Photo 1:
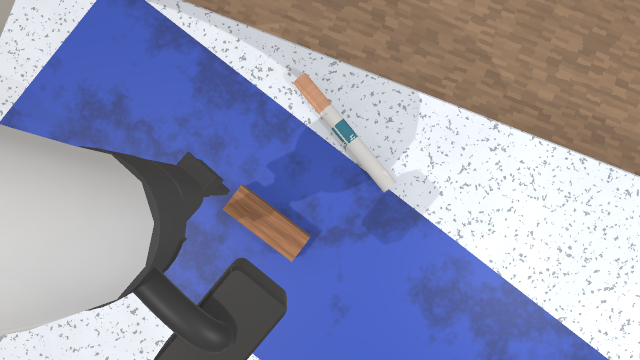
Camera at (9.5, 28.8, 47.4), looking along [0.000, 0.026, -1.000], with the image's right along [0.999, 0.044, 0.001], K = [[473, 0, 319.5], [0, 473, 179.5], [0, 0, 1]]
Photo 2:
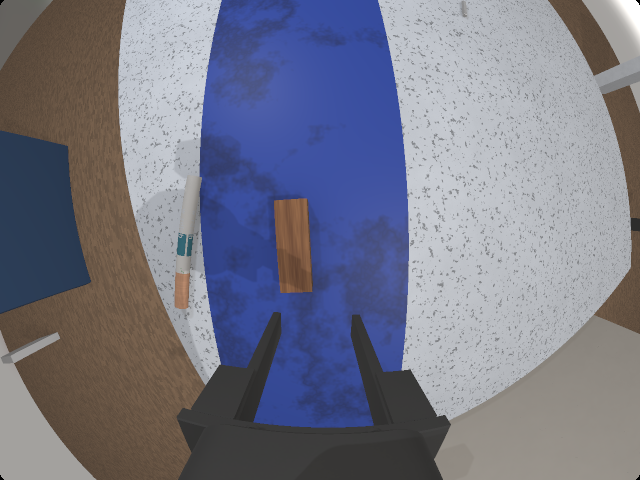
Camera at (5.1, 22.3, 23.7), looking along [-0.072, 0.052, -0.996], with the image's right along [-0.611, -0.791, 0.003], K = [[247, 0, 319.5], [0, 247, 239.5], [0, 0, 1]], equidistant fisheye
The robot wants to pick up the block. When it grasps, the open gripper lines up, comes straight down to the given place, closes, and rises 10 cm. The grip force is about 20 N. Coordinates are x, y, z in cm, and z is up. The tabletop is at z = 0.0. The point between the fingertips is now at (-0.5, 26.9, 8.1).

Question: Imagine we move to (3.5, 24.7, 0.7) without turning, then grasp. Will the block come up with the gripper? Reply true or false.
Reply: false

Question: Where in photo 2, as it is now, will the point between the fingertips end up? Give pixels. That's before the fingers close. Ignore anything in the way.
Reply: (308, 247)

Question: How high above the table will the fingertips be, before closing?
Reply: 0.7 cm

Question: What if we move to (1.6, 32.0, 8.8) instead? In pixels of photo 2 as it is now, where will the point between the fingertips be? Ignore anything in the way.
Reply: (240, 345)

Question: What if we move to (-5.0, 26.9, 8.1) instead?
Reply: (353, 366)
